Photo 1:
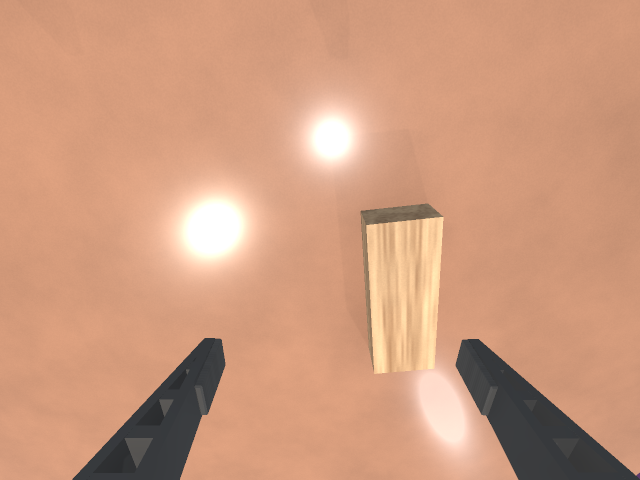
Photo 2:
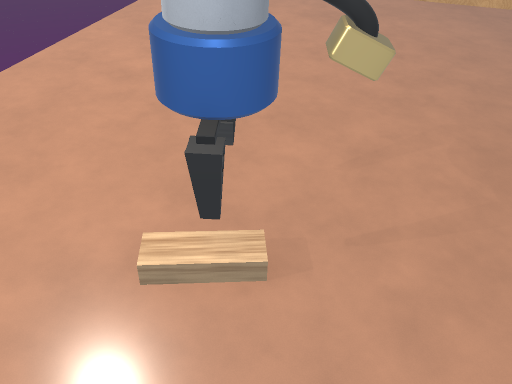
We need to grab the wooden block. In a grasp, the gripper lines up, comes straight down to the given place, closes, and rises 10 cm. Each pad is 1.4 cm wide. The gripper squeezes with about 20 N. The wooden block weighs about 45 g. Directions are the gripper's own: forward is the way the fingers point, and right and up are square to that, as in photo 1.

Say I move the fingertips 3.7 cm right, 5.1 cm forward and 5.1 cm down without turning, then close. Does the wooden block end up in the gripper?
Yes.

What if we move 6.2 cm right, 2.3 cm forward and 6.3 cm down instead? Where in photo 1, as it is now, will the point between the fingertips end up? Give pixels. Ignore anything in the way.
(445, 407)

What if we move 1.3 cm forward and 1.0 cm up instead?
(340, 310)

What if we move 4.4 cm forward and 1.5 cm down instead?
(334, 312)

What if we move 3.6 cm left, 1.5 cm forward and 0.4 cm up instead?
(256, 320)

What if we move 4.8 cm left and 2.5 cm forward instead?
(236, 311)

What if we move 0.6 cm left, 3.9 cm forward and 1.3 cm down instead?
(323, 315)
